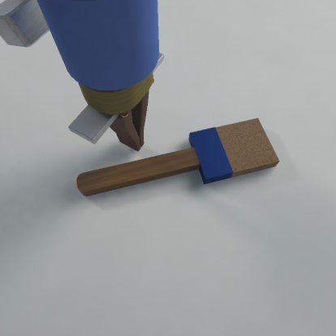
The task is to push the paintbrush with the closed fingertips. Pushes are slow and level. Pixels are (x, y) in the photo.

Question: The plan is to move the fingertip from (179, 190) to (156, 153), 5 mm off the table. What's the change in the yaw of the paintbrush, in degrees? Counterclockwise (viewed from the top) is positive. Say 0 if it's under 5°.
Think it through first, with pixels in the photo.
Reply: In the photo, it goes mostly up.
The center of mass is at (196, 158).
The push's line passes left of the center of mass.
Pushing up, left of the center of mass, turns it clockwise.
Answer: -23
